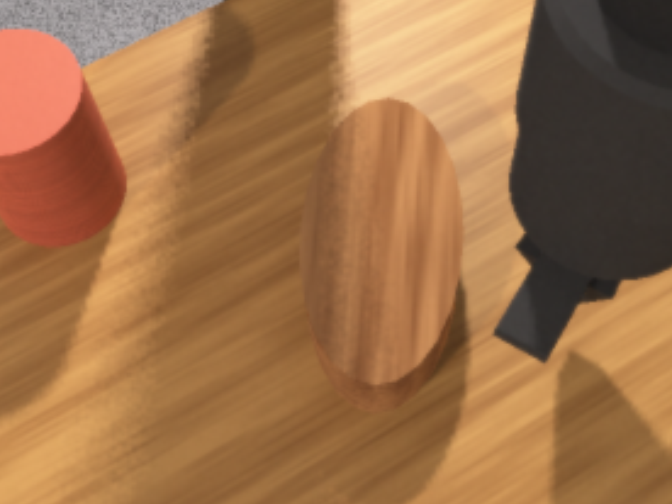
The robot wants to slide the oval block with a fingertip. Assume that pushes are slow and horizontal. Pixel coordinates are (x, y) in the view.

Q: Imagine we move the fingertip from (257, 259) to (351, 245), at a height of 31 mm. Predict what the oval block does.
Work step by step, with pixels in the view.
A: In the view, it goes mostly right.
The center of mass is at (381, 251). Projected to the push's height, it's at (381, 237).
The push's line passes through the center of mass.
Pushing right, through the center of mass, slides it with almost no turn.
Answer: It slides along with almost no turn.
